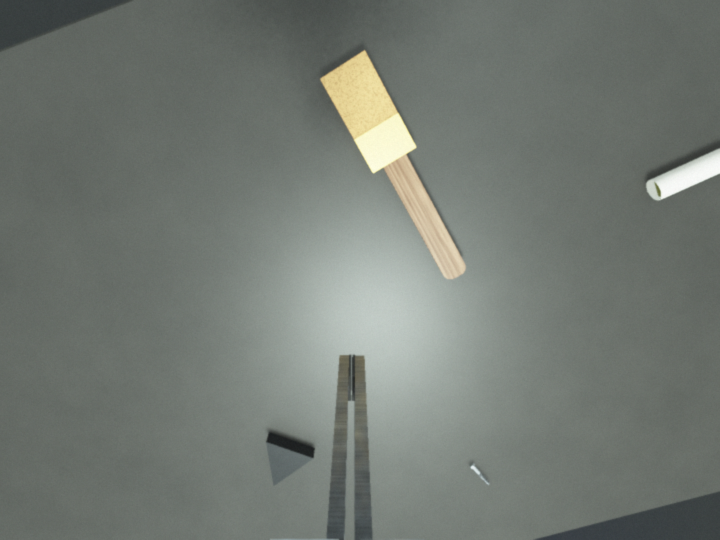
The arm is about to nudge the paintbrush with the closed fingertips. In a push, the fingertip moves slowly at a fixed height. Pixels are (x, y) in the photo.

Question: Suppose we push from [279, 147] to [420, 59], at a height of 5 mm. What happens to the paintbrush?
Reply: It slides, and turns clockwise by about 40° (seen from above).
